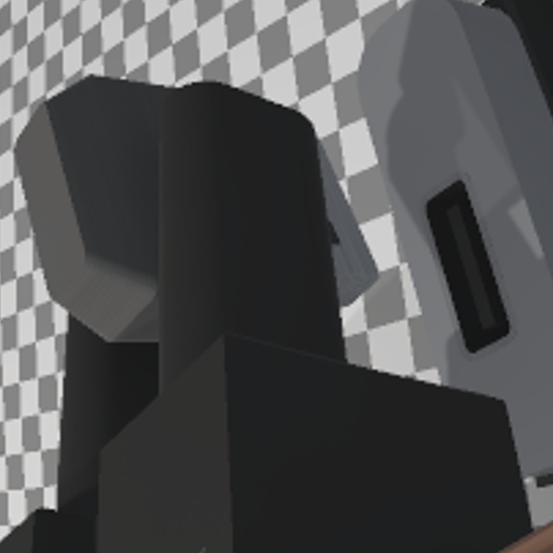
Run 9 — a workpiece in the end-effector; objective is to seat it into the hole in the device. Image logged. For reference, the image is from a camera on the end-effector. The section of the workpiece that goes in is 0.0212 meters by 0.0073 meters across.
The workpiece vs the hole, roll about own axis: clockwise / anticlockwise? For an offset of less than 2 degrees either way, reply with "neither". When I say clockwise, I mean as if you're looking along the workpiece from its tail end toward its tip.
anticlockwise
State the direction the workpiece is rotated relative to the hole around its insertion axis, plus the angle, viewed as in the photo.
counterclockwise, 10°
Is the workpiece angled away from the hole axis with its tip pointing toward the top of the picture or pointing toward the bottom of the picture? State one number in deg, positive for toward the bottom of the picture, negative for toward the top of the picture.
-1
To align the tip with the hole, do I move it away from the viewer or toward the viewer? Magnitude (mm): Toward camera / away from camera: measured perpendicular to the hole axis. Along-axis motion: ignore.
5.0 mm toward
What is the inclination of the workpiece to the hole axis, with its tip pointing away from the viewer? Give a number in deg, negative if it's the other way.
+2
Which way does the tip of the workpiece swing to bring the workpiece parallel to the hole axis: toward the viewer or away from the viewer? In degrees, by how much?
2 degrees toward
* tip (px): (332, 219)
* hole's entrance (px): (466, 265)
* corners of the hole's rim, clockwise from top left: (423, 204), (462, 176), (512, 332), (468, 356)
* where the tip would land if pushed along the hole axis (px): (440, 226)
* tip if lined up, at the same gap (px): (357, 263)
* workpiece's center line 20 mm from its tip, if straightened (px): (191, 209)
